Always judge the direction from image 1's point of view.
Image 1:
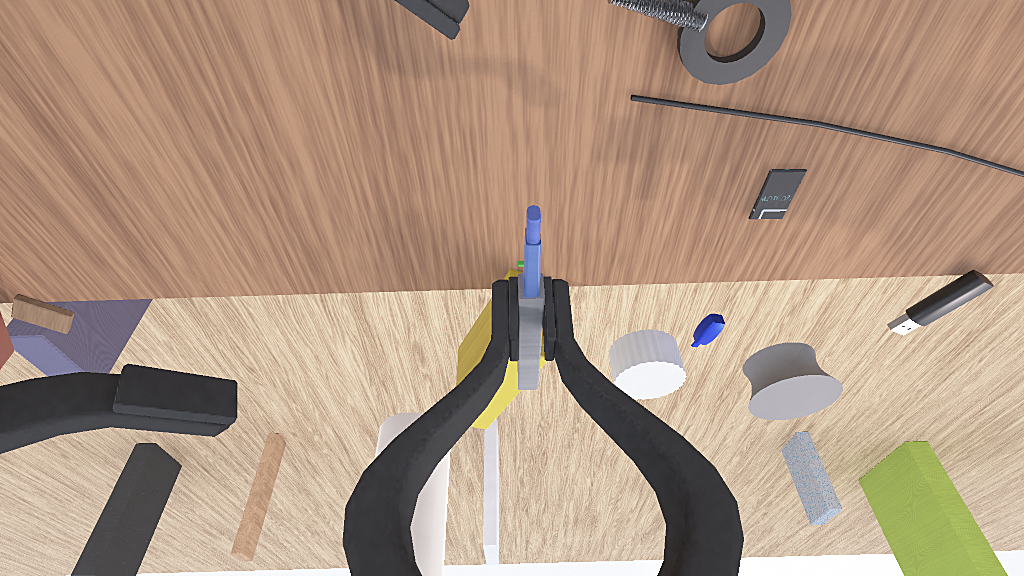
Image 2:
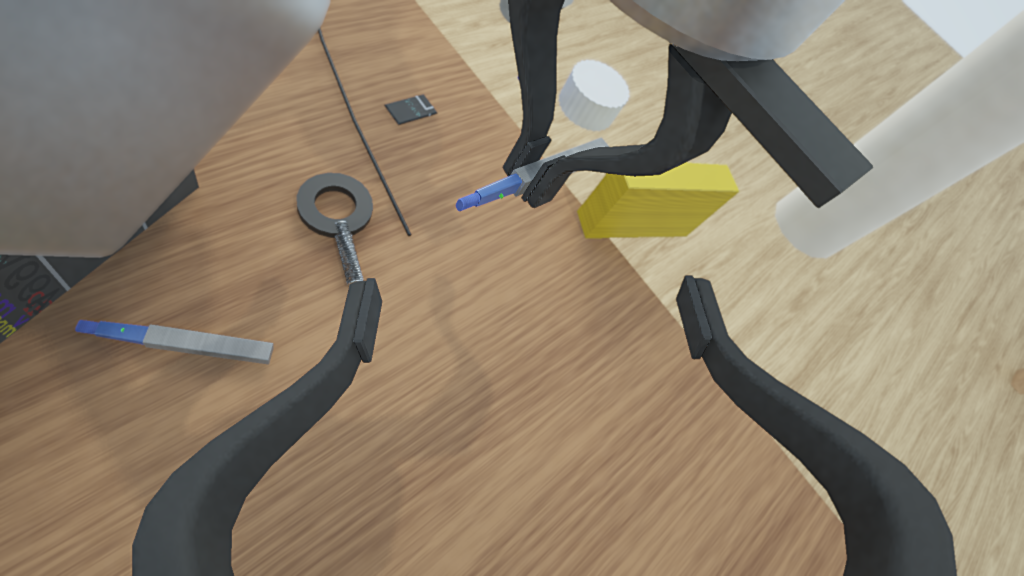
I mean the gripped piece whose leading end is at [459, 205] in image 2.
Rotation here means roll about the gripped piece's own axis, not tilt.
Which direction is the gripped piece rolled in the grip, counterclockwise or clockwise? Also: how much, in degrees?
Counterclockwise, 0.5°

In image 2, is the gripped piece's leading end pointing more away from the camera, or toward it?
Toward
